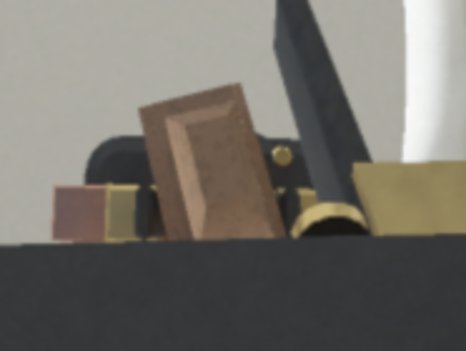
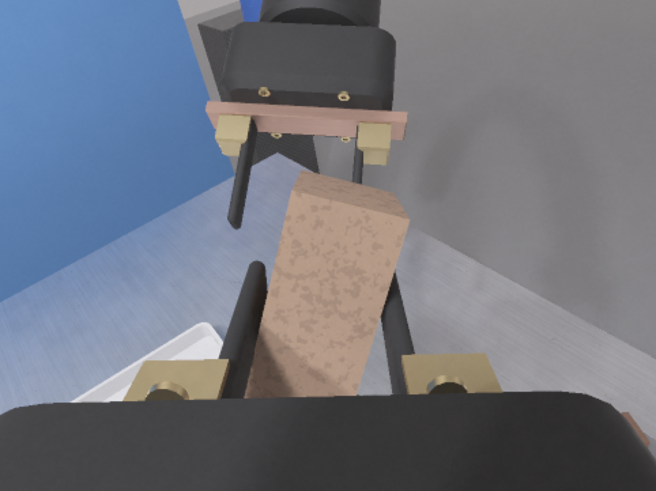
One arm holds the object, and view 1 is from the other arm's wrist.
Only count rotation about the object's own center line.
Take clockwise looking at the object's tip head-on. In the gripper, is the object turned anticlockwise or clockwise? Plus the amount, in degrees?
anticlockwise, 15°
